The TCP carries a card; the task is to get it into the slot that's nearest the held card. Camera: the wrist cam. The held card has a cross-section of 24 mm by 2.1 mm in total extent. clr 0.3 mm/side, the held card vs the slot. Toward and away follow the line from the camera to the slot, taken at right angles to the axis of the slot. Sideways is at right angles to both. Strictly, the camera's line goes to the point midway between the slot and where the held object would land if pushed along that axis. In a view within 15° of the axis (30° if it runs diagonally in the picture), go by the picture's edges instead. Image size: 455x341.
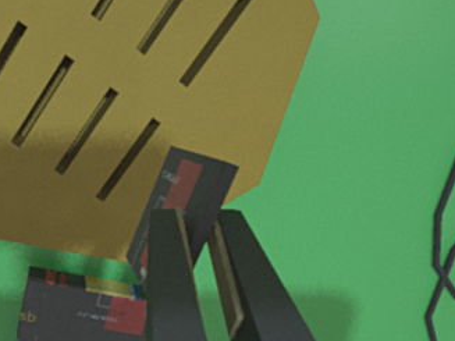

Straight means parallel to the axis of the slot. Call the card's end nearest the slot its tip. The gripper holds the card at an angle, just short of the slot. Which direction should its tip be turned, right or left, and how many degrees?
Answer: Right, 6 degrees

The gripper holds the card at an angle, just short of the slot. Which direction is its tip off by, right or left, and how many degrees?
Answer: Left, 6 degrees

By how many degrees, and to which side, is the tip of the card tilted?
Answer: 6° to the left

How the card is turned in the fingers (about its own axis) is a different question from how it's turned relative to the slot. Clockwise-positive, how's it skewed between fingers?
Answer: +21°

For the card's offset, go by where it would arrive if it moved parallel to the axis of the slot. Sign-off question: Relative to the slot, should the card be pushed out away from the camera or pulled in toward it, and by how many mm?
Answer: In toward the camera, 2 mm

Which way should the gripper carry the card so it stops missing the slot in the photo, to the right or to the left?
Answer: It should carry it to the left.

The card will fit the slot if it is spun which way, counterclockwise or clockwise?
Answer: clockwise

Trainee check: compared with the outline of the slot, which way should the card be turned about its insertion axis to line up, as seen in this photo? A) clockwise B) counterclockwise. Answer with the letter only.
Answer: A

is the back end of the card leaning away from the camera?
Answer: no

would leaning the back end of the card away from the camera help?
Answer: yes
